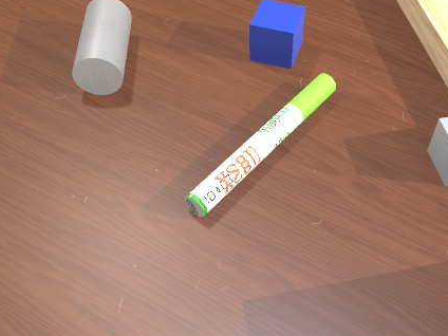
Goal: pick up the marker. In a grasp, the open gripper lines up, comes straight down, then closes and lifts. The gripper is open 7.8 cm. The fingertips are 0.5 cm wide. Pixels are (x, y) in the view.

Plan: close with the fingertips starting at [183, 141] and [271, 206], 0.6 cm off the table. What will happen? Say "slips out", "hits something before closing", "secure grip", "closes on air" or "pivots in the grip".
secure grip
